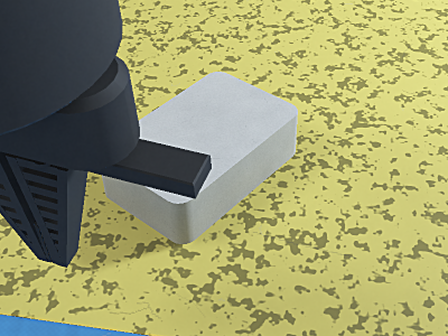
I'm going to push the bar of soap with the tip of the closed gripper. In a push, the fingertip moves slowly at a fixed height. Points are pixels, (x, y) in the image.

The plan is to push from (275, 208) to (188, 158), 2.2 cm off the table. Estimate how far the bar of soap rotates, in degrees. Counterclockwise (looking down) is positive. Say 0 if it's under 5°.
-23
